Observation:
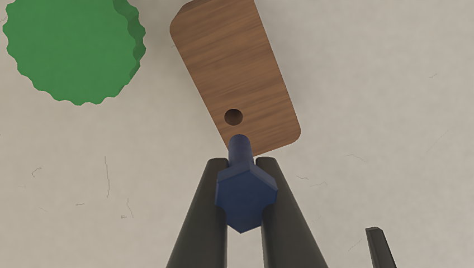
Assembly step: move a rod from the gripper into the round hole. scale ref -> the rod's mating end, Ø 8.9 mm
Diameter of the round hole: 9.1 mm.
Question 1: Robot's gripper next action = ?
Tilt the rod's rear end 16 degrees to the far side, pivoting on its tip. Shift the rod 2.4 mm left and 2.6 mm to the far side. Then slide it straight in.
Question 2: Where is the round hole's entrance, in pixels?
(233, 117)
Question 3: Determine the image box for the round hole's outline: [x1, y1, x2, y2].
[224, 108, 243, 125]
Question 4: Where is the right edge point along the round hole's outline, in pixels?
(243, 117)
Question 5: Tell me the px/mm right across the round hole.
2.1
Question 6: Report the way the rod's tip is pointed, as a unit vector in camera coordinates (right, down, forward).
[-0.02, -0.23, 0.97]
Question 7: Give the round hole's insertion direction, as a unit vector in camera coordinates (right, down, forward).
[-0.01, -0.49, 0.87]
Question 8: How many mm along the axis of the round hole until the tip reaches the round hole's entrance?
29.9 mm
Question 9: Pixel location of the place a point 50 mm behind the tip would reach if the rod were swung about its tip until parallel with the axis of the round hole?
(241, 232)
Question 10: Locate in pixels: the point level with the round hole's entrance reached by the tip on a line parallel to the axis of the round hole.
(238, 112)
